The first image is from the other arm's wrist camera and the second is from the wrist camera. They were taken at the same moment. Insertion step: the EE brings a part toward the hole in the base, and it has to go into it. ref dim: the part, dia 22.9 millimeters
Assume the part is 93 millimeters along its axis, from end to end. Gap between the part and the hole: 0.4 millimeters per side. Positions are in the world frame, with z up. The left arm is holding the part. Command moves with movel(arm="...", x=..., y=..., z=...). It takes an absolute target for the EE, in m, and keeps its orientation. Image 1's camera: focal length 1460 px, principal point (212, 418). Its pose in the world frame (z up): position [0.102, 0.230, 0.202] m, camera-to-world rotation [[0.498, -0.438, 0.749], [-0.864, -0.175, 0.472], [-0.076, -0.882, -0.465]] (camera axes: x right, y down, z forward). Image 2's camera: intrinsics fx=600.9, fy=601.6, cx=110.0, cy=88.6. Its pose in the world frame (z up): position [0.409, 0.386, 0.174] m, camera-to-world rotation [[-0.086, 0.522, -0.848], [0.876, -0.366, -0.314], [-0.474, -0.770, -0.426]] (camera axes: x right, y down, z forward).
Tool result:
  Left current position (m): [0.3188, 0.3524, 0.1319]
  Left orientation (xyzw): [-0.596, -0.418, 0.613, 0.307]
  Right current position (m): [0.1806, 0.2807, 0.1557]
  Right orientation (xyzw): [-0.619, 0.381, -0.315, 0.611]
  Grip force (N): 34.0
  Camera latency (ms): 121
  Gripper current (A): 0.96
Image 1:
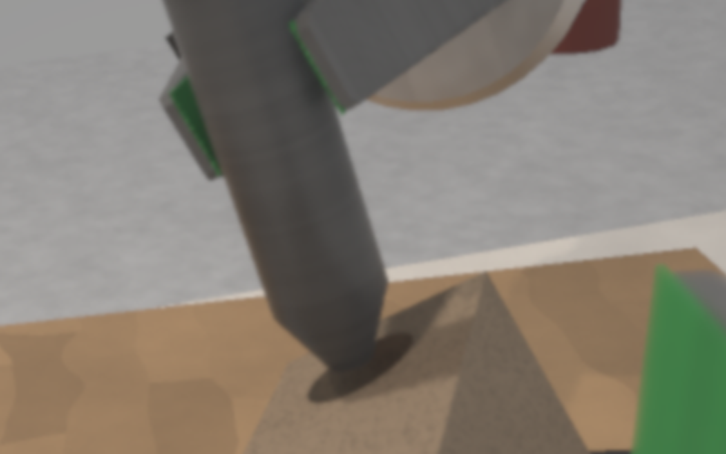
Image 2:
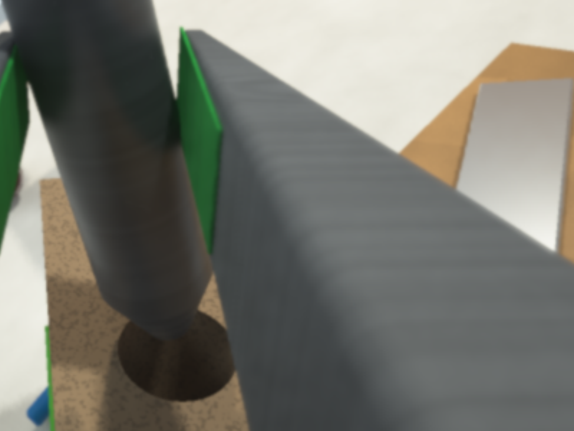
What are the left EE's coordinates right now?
[0.3188, 0.3524, 0.1319]
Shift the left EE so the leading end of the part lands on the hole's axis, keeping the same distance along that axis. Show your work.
Now at [0.3188, 0.3524, 0.1319]
Move by [0.0035, 0.0016, -0.0003]
x: 0.3188 + 0.0035 = 0.3223
y: 0.3524 + 0.0016 = 0.3540
z: 0.1319 - 0.0003 = 0.1316
So: movel(arm="left", x=0.3223, y=0.3540, z=0.1316)
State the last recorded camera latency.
121 ms
